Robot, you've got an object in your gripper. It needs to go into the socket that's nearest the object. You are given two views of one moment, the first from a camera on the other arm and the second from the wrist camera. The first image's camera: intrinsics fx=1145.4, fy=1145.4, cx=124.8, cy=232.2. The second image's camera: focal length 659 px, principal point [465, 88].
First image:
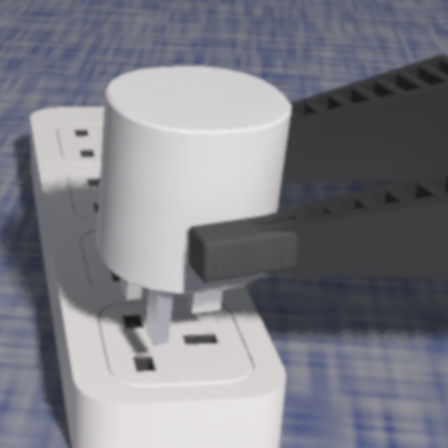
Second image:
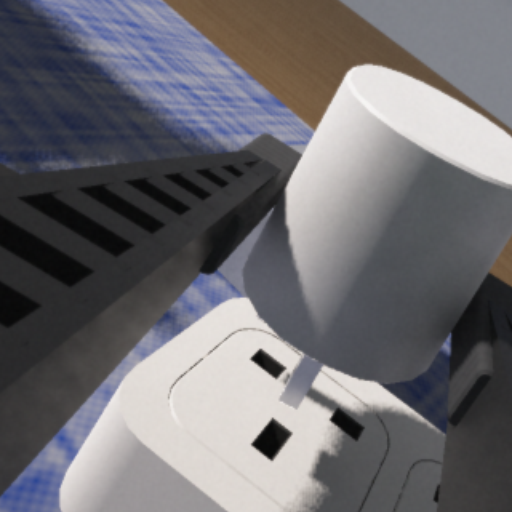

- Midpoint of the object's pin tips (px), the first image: [176, 311]
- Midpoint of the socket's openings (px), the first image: [173, 340]
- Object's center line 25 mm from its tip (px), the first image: [185, 228]
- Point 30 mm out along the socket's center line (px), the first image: [178, 240]
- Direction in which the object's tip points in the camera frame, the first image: [-0.06, 0.88, 0.47]
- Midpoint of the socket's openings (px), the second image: [288, 417]
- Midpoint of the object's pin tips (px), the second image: [303, 370]
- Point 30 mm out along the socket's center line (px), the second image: [364, 306]
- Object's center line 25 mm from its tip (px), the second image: [359, 273]
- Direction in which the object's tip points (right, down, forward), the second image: [-0.50, 0.85, 0.17]
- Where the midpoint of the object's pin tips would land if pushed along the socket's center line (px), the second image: [277, 408]
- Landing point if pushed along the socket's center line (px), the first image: [175, 346]

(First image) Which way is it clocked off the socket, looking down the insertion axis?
Counterclockwise

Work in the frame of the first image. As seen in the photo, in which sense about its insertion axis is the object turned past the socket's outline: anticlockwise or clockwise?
anticlockwise

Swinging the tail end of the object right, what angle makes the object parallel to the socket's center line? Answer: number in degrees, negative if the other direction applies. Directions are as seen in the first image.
-2.2

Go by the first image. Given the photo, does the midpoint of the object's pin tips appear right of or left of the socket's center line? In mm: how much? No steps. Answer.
1 mm right

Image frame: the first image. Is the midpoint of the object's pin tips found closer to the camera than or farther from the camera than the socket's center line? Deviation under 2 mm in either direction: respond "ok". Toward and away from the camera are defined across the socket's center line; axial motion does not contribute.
Closer

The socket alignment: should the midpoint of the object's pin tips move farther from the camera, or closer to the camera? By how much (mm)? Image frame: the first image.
3 mm farther

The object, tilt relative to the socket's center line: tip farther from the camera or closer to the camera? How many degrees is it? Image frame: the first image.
2.7° farther

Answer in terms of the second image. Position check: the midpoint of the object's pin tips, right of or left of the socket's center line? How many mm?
3 mm left

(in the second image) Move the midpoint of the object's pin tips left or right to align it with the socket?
Right
